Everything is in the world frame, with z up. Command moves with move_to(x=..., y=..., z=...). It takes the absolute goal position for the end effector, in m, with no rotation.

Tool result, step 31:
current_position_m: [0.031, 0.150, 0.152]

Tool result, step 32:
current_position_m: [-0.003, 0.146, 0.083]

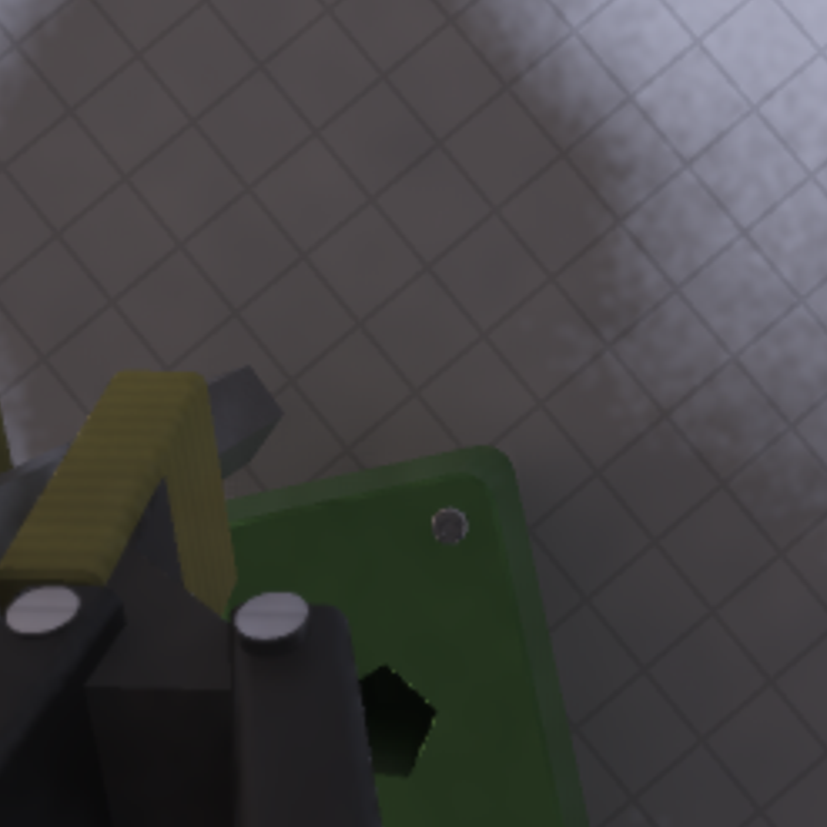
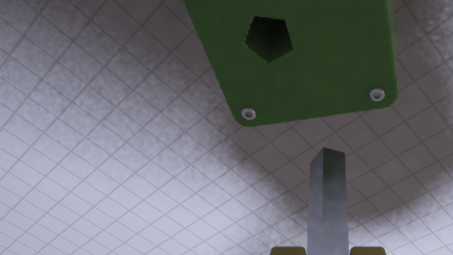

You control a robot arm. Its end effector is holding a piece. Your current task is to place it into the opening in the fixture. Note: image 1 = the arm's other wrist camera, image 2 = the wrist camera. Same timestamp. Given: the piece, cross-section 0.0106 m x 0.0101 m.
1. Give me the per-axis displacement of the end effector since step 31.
[-0.034, -0.004, -0.069]
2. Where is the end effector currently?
[-0.003, 0.146, 0.083]
